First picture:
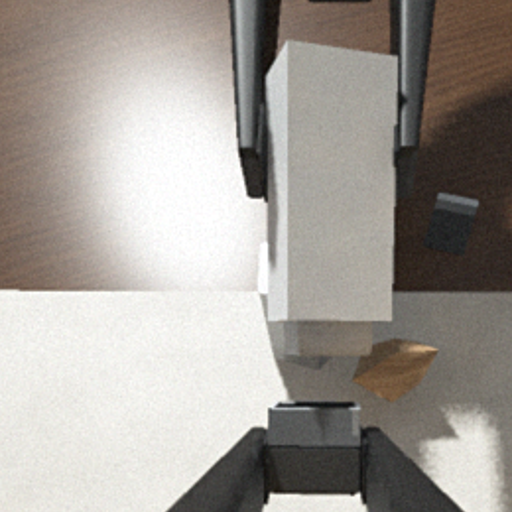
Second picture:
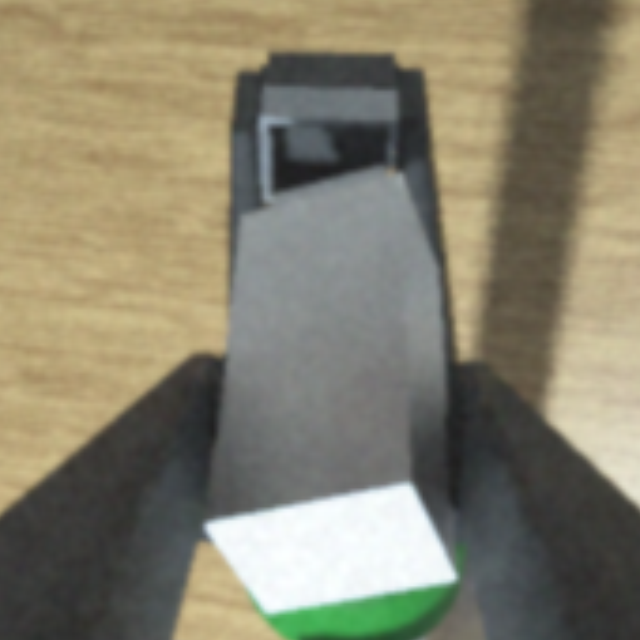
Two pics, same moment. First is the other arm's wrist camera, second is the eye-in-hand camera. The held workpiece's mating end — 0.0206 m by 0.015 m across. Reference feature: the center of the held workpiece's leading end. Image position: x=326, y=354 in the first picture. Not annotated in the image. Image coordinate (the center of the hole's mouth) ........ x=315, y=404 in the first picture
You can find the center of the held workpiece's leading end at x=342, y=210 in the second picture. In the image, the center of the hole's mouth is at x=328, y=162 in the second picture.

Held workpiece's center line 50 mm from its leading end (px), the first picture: x=328, y=163
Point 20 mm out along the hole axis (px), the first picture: x=316, y=332
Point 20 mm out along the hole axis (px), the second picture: x=325, y=231
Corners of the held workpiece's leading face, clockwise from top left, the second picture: x=277, y=194, x=382, y=165, x=406, y=226, x=305, y=252
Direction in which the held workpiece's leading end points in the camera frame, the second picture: [0.02, -0.73, 0.69]
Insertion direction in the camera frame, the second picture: [0.02, -0.73, 0.69]
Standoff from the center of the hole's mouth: 14 mm
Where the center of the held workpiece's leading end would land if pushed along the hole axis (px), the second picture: x=344, y=163
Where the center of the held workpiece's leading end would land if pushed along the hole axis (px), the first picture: x=326, y=404
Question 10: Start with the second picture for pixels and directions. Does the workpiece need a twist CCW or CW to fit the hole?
It needs a 20.3° twist CW.
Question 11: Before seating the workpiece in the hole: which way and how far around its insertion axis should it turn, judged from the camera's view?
clockwise 20.3°
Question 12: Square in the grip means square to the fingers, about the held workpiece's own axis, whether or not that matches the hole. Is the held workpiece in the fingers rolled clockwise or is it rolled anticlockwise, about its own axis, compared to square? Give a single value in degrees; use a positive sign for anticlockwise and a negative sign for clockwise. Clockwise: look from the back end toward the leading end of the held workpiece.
20.3
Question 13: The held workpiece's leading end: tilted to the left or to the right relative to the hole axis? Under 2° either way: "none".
none
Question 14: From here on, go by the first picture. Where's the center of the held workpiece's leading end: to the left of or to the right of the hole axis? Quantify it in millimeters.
Right, 3 mm
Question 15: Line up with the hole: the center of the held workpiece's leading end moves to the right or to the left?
Left
